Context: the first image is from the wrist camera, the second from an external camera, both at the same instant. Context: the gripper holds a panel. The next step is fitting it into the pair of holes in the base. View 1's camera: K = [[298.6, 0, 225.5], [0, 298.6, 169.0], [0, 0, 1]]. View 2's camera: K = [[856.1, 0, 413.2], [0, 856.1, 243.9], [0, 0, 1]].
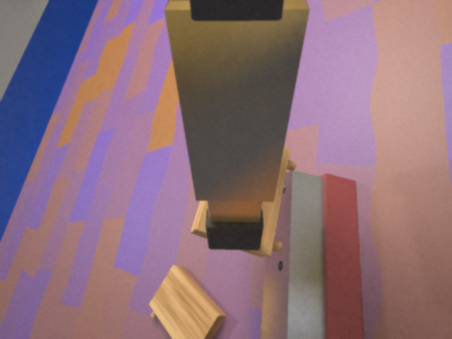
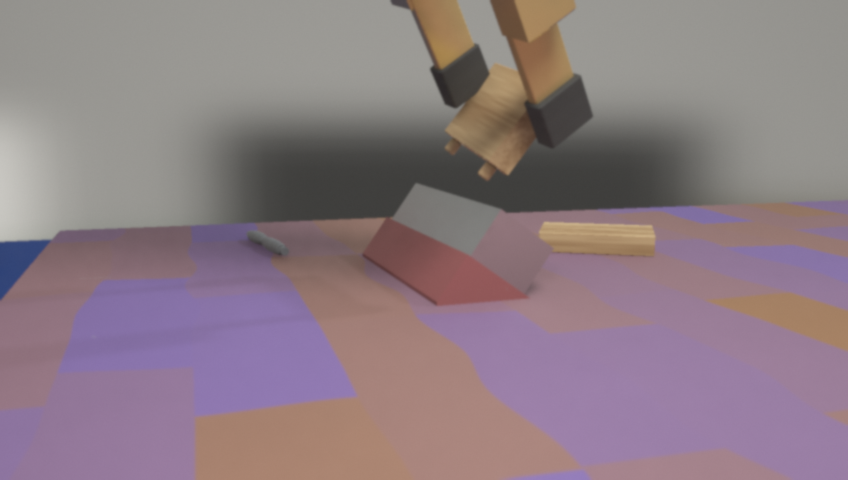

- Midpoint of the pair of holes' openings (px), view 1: (282, 225)
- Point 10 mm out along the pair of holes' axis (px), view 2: (498, 193)

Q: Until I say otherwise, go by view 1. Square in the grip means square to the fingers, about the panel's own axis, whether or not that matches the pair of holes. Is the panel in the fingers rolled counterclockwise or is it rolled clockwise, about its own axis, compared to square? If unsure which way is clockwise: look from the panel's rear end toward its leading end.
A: Clockwise
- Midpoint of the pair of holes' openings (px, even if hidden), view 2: (486, 211)
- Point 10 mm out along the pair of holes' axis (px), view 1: (267, 222)
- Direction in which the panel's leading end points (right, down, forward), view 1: [0.91, 0.37, 0.21]

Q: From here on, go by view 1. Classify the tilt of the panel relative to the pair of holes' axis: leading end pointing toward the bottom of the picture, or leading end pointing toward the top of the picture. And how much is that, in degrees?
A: 9° down
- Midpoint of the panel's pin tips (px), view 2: (464, 164)
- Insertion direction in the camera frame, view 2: [-0.55, 0.83, -0.04]

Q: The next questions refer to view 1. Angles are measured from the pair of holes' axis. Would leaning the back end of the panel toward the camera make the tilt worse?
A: No

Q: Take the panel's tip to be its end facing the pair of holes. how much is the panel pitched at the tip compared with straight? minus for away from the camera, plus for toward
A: +2°
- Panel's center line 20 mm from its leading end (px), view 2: (492, 126)
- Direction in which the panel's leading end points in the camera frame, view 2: [-0.59, 0.80, 0.11]
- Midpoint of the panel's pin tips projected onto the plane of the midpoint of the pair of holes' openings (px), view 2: (451, 184)

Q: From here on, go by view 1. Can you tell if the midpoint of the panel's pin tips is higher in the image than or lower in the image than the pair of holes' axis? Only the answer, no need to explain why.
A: Higher

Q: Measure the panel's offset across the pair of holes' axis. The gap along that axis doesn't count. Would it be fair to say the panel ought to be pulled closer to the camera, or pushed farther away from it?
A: pushed

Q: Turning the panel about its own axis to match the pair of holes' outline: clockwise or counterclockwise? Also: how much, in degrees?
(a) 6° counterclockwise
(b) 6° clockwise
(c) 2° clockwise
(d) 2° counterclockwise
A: c

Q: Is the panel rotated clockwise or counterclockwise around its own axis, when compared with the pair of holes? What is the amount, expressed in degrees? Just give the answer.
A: 2° counterclockwise
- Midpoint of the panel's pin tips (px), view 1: (287, 204)
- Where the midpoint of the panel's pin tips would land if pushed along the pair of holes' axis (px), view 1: (304, 208)
